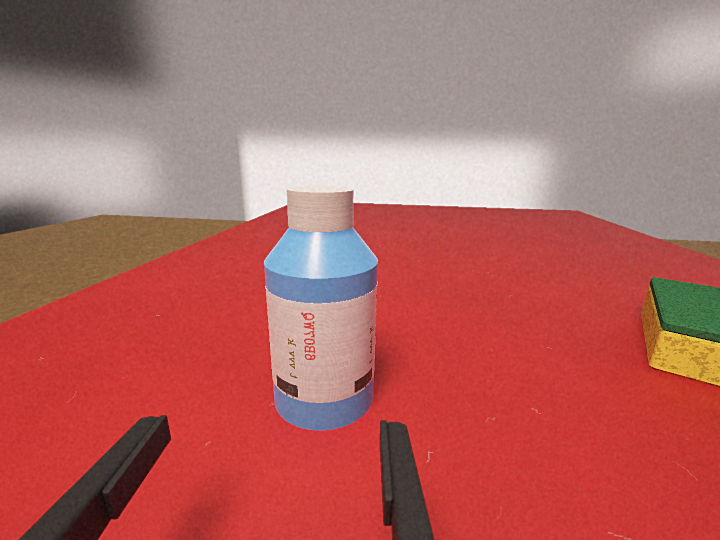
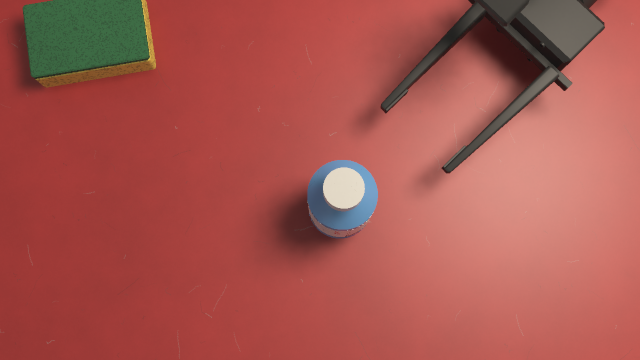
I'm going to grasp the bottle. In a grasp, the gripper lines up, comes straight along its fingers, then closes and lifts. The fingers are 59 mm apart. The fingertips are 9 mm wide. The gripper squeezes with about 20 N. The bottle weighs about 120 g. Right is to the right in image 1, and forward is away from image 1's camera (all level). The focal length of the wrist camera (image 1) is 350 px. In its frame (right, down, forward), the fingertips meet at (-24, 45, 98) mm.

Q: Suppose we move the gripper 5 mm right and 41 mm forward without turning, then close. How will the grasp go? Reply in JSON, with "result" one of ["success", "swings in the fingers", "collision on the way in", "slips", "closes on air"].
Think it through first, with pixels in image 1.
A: Open fingertips: (235, 349) and (385, 353)
Their height above the table: 43 mm
Way in: clear.
Between the pads: nothing. They close 5 mm short of it.
Answer: {"result": "closes on air"}
